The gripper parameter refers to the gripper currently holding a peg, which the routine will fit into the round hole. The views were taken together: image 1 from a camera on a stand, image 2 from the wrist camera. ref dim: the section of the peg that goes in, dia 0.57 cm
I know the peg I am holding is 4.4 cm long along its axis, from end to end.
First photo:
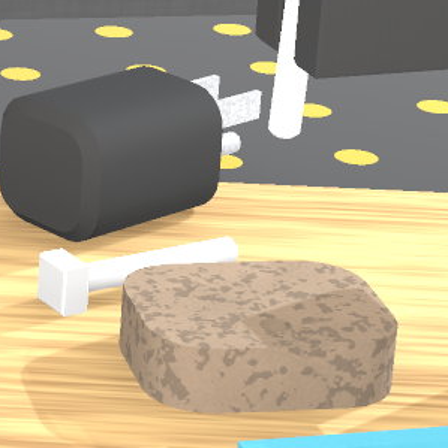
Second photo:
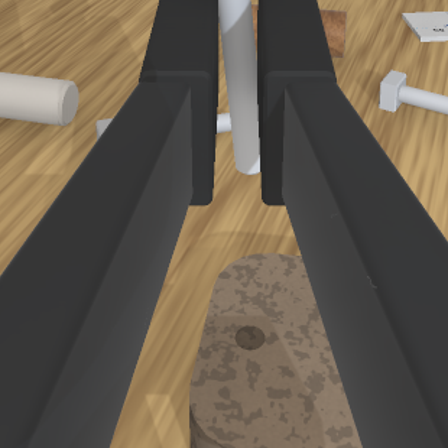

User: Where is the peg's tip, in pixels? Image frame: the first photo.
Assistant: (283, 133)

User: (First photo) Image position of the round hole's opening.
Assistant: (275, 325)

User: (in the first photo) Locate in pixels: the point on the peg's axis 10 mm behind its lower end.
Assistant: (290, 83)

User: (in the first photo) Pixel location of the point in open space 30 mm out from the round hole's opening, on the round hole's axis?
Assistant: (289, 173)

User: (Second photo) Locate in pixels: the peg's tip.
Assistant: (251, 168)

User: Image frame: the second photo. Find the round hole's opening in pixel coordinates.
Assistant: (250, 337)

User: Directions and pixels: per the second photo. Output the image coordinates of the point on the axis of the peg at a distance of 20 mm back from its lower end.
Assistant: (241, 70)

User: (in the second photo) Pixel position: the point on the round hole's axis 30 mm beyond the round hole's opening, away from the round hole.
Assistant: (251, 210)

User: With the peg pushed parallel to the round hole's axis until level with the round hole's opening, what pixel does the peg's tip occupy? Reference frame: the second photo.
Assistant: (249, 330)

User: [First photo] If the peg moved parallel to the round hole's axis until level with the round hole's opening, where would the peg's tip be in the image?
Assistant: (266, 326)

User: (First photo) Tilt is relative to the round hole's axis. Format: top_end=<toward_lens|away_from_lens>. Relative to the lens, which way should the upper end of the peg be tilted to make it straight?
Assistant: top_end=away_from_lens

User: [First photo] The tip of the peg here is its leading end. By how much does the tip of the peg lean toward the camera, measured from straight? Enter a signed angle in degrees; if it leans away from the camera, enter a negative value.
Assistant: -5°

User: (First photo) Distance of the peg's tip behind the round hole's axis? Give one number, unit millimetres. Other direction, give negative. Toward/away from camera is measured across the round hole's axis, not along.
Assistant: -0.9

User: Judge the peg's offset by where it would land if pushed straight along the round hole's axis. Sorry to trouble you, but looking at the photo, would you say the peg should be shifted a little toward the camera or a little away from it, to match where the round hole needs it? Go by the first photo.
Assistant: away
